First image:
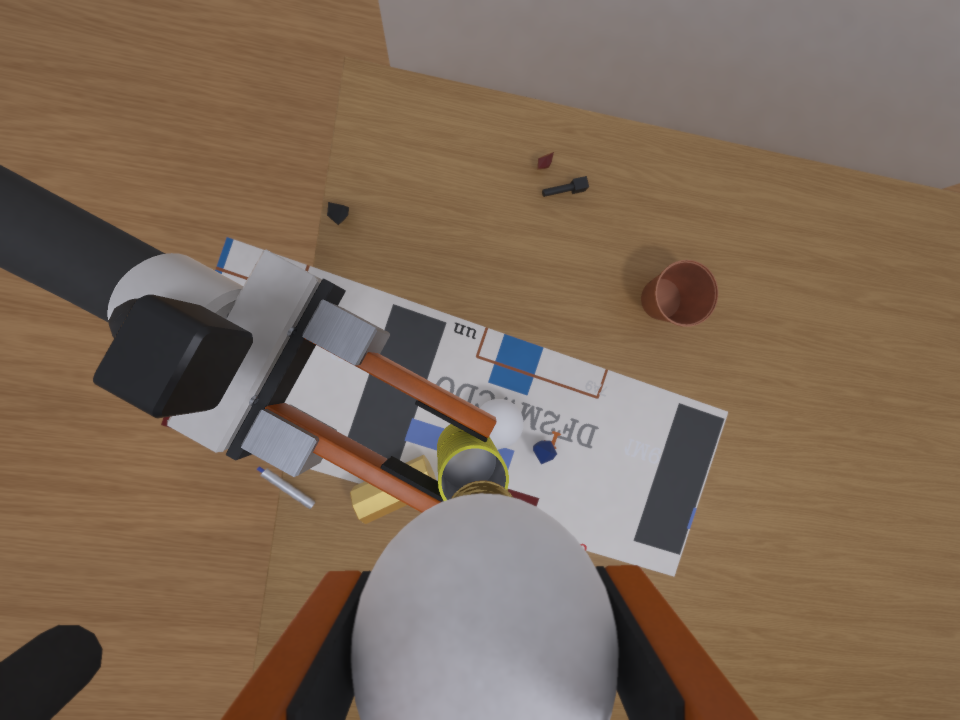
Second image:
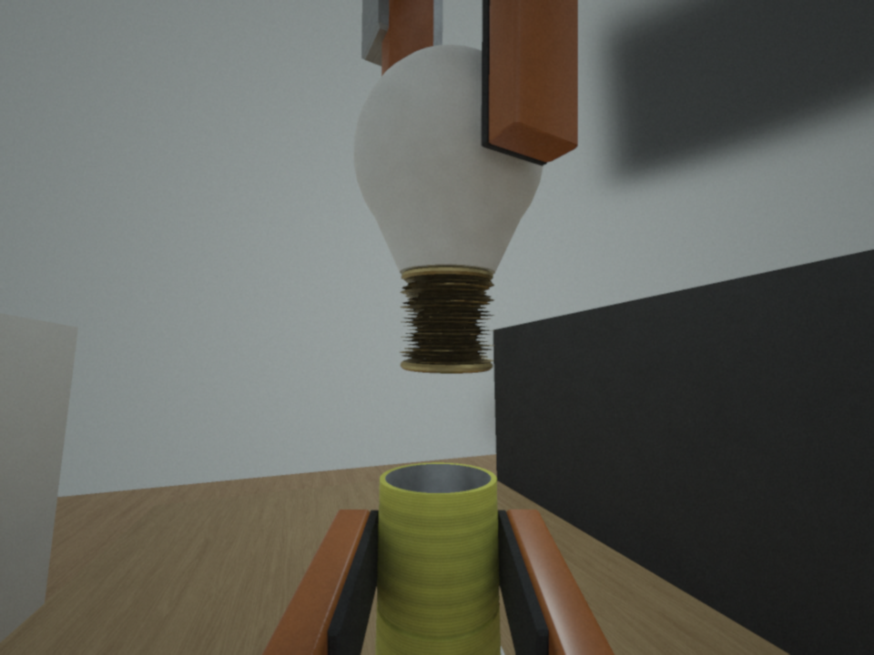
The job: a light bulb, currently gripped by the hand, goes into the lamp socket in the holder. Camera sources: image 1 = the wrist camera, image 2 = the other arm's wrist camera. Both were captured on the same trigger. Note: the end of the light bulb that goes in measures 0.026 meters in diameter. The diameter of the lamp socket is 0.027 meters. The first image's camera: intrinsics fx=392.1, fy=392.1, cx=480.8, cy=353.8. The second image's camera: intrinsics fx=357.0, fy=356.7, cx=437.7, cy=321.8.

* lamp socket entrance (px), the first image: [473, 480]
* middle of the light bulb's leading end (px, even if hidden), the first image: [482, 516]
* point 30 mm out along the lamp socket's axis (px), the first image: [483, 512]
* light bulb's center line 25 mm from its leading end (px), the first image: [483, 551]
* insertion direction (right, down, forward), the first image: [-0.12, -0.04, 0.99]
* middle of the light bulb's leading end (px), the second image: [446, 368]
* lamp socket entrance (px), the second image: [438, 476]
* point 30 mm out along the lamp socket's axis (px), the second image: [438, 358]
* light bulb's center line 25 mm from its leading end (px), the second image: [447, 276]
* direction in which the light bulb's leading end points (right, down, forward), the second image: [-0.01, 1.00, -0.02]
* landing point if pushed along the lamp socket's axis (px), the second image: [446, 474]
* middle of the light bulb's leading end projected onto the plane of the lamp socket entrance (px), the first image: [474, 486]

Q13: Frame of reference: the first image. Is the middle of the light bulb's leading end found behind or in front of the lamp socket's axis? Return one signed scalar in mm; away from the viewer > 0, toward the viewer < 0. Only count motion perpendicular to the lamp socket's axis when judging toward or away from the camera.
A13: 2.5

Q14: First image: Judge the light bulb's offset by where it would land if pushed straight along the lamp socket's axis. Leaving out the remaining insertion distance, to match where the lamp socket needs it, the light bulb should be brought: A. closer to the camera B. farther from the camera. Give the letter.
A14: A

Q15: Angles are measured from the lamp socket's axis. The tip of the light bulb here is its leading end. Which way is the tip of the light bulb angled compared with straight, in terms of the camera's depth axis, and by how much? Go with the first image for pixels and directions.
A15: Away from the camera, 5°

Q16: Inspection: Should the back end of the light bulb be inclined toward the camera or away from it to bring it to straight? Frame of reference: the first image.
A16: The back end should be inclined 5° away from the camera.

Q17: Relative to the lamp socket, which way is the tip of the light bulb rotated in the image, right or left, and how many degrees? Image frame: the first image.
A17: Right, 6 degrees

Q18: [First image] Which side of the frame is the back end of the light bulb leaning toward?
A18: Left

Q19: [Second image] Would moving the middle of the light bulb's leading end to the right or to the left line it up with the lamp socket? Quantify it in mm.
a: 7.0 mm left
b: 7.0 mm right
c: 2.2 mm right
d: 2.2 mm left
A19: d

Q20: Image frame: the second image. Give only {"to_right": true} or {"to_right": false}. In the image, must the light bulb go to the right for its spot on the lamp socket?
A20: {"to_right": false}
